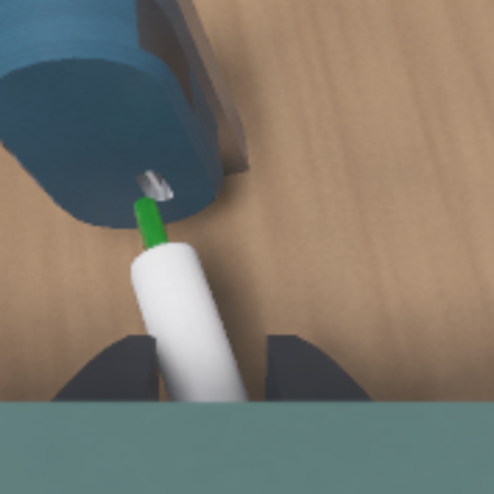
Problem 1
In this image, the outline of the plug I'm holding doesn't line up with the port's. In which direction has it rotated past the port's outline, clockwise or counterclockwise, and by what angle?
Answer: Clockwise, 11.7°.

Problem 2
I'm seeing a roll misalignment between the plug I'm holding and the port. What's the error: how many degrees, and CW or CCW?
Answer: 11.7° CW

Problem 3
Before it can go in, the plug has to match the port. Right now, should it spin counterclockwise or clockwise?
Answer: counterclockwise

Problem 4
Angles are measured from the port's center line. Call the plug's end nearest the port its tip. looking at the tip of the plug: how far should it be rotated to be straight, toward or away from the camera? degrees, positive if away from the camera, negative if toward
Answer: -6.6°

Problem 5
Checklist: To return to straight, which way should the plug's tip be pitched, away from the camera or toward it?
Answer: The tip should be pitched 6.6° toward the camera.

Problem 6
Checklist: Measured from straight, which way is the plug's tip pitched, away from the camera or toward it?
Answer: The tip is pitched 6.6° away from the camera.

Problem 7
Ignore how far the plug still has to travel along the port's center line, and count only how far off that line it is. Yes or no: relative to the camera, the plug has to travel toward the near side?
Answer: No

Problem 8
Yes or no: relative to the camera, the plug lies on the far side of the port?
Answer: No

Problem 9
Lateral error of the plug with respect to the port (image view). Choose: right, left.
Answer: Left

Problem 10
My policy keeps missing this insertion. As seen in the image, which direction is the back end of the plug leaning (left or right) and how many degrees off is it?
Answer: Right, 12.0 degrees

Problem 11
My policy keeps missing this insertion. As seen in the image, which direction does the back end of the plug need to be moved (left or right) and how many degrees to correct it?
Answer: Left, 12.0 degrees

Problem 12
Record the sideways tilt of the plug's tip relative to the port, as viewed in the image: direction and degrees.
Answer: Left, 12.0°
